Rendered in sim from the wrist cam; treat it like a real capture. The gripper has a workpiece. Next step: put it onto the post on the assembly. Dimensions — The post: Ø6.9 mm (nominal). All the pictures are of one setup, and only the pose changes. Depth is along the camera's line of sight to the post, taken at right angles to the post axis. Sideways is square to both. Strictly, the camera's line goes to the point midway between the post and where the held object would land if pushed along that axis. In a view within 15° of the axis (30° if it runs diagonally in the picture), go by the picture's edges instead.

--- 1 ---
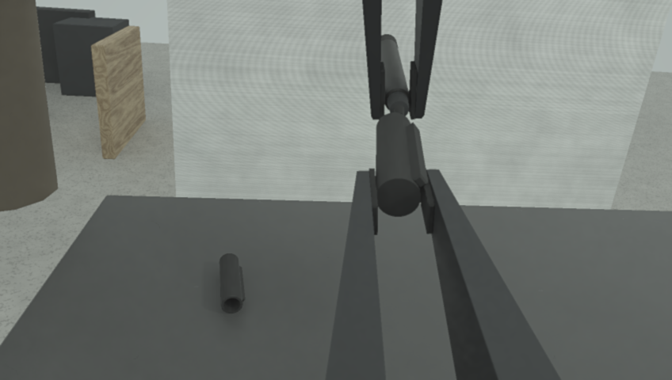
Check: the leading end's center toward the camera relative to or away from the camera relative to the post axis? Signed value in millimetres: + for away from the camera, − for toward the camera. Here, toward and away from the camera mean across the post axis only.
0.1
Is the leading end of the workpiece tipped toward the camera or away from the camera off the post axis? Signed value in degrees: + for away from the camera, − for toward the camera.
2
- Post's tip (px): x=400, y=116

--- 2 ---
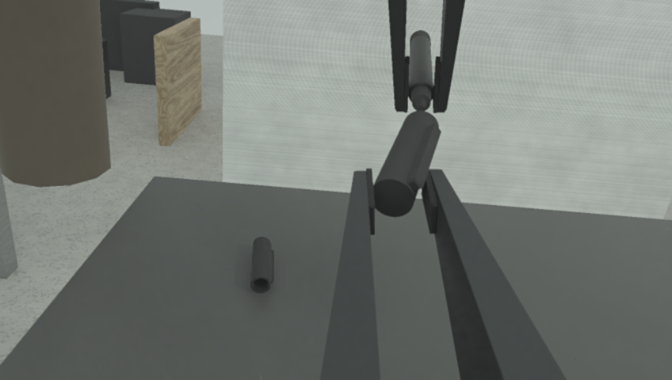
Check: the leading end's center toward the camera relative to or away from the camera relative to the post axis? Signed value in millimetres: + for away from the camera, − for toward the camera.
-1.3
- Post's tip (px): x=421, y=108

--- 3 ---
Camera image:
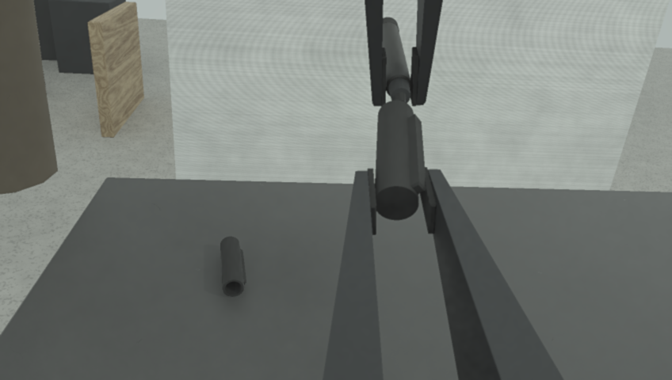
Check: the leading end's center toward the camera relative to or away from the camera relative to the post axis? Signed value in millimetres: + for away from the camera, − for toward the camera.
-0.9
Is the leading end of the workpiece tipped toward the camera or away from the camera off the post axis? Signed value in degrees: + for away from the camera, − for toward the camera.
-4
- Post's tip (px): x=401, y=103

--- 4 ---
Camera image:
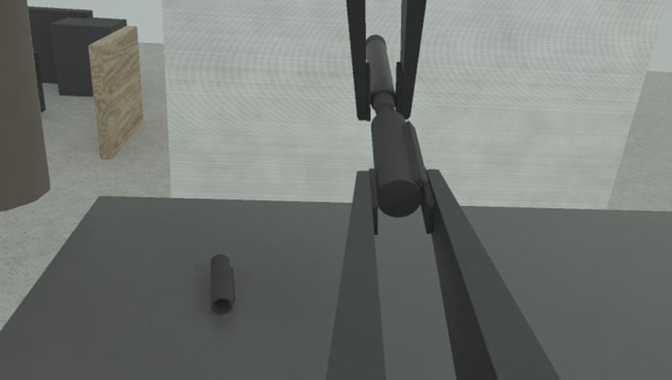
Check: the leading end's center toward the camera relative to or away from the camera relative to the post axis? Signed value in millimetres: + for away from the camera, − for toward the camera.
-0.1
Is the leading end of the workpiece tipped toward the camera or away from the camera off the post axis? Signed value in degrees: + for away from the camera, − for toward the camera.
0
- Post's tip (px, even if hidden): x=385, y=117

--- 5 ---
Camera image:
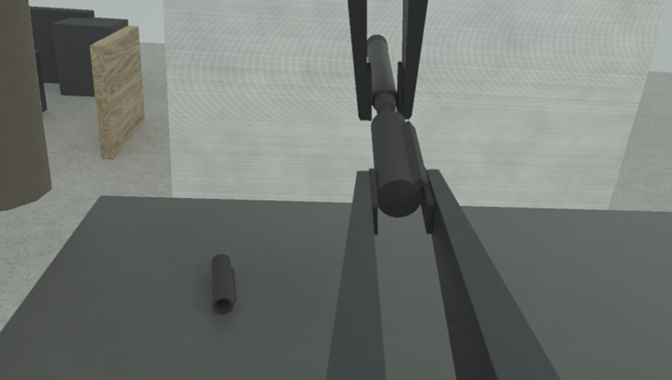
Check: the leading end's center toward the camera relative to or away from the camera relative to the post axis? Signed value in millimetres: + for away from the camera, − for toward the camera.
0.0
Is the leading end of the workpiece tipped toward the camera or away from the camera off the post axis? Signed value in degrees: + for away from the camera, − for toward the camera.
0
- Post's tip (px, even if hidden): x=387, y=116

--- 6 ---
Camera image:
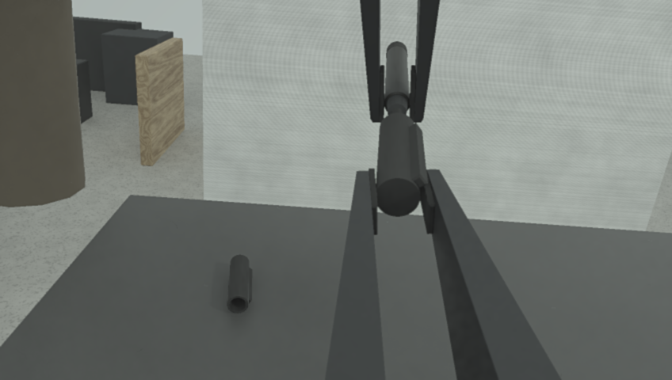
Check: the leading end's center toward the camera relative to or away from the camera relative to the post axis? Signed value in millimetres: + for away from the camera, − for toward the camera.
-0.2
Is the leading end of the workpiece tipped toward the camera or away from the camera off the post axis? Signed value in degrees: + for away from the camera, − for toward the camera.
0
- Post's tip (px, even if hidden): x=397, y=118

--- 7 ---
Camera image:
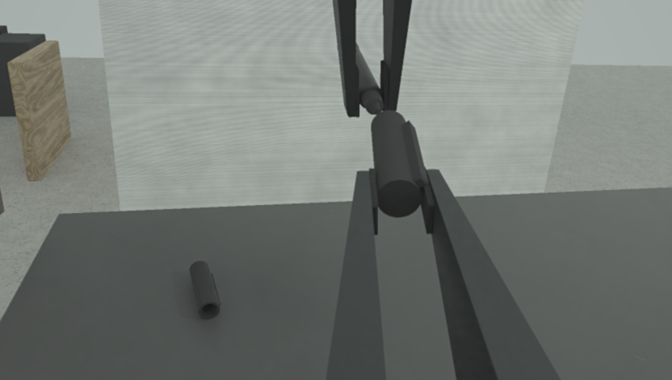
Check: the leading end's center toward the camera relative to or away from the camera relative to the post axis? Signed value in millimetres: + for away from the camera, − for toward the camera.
-3.0
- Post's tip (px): x=377, y=112
